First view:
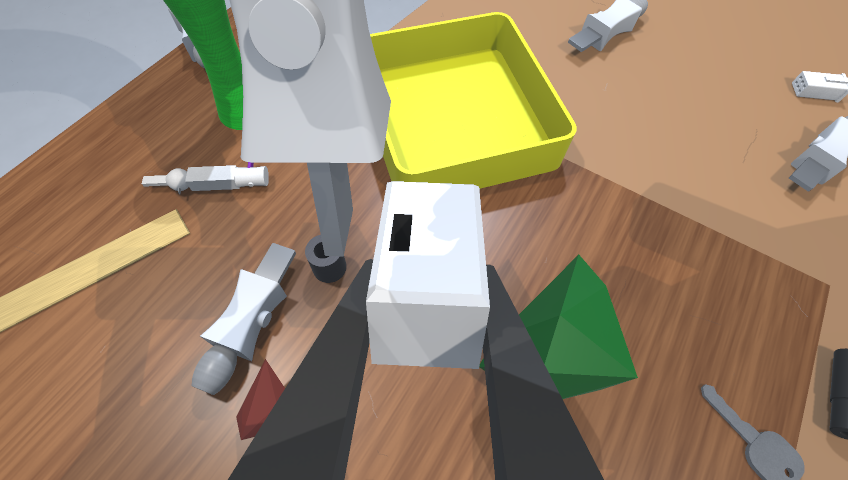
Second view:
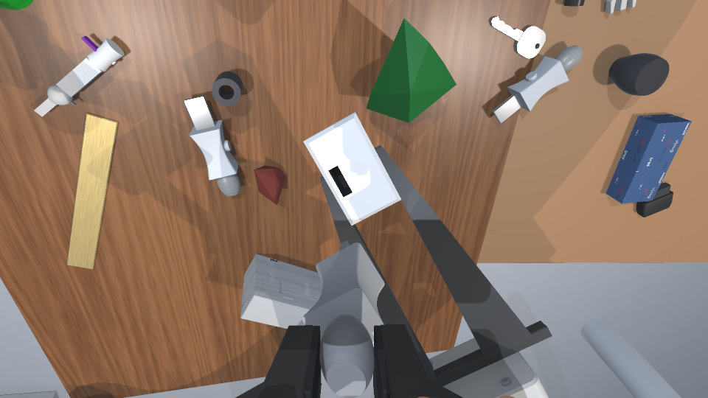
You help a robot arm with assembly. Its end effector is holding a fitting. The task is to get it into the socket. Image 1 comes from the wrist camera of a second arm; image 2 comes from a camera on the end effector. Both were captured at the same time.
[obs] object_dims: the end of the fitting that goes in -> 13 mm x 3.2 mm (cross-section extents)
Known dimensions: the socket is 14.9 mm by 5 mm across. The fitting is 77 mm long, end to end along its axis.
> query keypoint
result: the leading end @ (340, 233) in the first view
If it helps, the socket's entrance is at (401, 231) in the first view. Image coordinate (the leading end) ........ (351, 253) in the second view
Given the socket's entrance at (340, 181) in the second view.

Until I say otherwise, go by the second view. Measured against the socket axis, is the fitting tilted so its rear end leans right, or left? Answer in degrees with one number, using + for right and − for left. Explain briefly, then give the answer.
Leading end at (351, 253)
50 mm back along its center line: (348, 316)
If it were straight, that would be at (351, 315)
The difference has a component of 3.1 px left
At about 3.27 px/mm, that's 3.1 / 3.27 = 0.9 mm
Its rear end leans asin(0.9 / 50) = 1° that way, so its leading end points right
Final answer: -1

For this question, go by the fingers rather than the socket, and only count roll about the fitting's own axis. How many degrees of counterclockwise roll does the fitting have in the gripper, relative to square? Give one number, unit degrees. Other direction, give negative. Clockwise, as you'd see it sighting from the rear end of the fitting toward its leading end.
30

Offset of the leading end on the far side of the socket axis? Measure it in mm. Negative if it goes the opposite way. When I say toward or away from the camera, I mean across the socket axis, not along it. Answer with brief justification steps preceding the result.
The second view: leading end at (351, 253), socket at (340, 181)
The first view: leading end at (340, 233), socket at (401, 231)
Let g be the gap along the axis, d the offset away from the second view's camera, and s the offset to the right in the second view
s ≈ 6.1 mm
In the second view it looks 30.6 mm out along the axis: 0.19 g + 0.98 d - 0.09 s = 30.6
In the first view it looks -0.1 mm out along the axis: 0.76 g - 0.52 d - 0.38 s = -0.1
Solving: g = 21.8 mm, d = 27.6 mm
Final answer: 27.6

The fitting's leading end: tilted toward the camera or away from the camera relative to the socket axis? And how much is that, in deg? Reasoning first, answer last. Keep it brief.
If it were straight, the fitting would be seen about 22° from end-on
It's seen about 23° from end-on
Its rear end leans 23 - 22 = 1° away from the camera, so its leading end points toward the camera
Final answer: toward, 1°
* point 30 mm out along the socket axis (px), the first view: (399, 125)
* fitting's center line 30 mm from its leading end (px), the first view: (314, 69)
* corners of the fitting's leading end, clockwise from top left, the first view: (336, 212), (352, 212), (343, 256), (325, 256)
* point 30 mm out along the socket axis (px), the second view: (338, 195)
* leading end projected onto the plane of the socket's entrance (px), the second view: (351, 236)
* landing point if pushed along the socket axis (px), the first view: (350, 310)
